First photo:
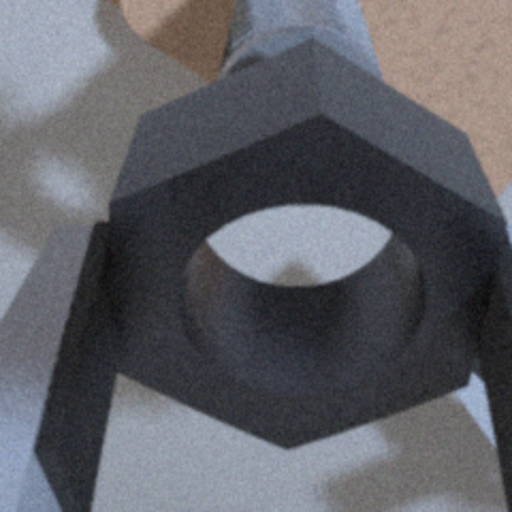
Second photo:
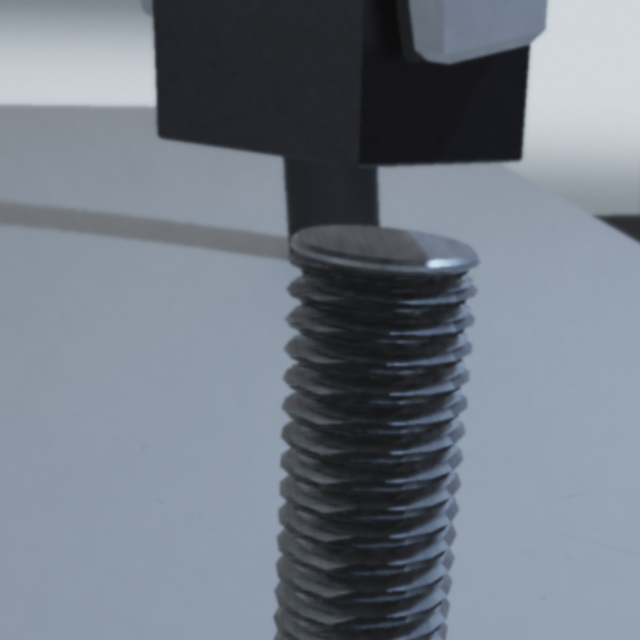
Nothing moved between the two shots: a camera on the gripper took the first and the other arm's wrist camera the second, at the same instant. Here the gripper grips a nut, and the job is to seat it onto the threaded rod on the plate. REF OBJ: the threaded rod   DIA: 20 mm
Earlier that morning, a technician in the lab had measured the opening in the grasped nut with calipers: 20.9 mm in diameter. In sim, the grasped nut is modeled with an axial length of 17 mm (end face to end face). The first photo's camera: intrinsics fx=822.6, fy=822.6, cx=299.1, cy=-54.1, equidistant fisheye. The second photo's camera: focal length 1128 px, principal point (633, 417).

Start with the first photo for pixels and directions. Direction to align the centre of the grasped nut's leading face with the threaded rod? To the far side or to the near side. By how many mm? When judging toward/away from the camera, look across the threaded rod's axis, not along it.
near side, 6.4 mm
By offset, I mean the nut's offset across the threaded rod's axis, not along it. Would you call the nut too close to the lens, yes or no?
No
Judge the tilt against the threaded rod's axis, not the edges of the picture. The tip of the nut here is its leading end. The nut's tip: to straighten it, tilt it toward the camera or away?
Away, by 2.8°.
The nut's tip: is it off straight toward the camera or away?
Toward, by 2.8°.
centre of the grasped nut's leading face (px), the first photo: (298, 205)
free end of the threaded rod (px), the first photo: (299, 109)
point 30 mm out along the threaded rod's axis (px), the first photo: (303, 252)
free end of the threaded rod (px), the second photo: (386, 241)
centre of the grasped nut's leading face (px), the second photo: (340, 136)
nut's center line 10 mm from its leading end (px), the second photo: (342, 29)
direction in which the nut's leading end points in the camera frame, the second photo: [-0.11, 0.93, 0.35]
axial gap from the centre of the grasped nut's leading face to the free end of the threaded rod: 10.6 mm
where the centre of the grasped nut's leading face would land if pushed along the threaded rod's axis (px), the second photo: (335, 244)
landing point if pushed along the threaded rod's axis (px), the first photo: (297, 161)
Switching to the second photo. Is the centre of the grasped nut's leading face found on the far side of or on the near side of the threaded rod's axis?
near side
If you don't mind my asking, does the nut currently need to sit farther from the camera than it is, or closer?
farther
